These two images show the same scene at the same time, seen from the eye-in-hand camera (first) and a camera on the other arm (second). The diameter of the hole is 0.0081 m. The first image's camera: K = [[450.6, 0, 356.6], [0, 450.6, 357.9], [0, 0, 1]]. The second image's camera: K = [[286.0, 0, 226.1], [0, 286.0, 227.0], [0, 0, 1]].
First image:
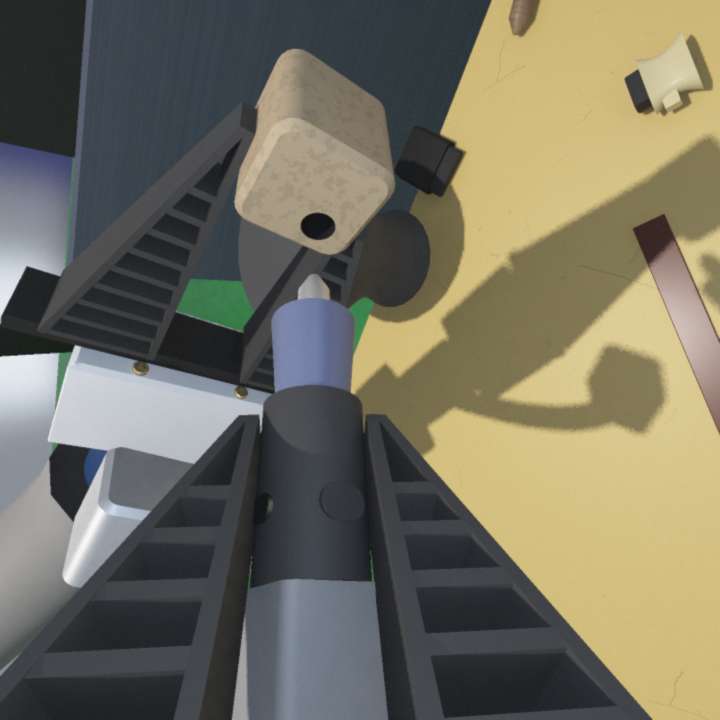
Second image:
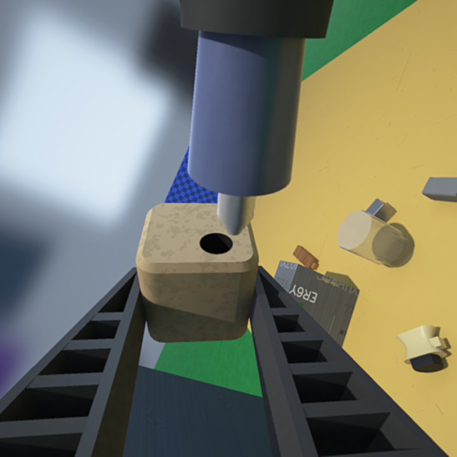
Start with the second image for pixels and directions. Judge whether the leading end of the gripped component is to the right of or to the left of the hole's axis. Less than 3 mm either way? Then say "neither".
Right

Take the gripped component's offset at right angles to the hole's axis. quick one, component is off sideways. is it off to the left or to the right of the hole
to the right

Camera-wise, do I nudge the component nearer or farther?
farther
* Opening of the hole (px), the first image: [318, 226]
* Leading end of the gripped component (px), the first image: [314, 278]
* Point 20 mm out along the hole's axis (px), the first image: [317, 293]
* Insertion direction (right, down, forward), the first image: [-0.04, -0.84, 0.54]
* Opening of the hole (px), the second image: [216, 243]
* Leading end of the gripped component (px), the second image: [233, 231]
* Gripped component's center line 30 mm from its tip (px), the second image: [249, 64]
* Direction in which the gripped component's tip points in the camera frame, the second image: [-0.06, 0.80, 0.60]
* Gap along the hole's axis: 9.0 mm
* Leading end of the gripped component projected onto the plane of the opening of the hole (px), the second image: [230, 263]
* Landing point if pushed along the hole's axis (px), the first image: [314, 250]
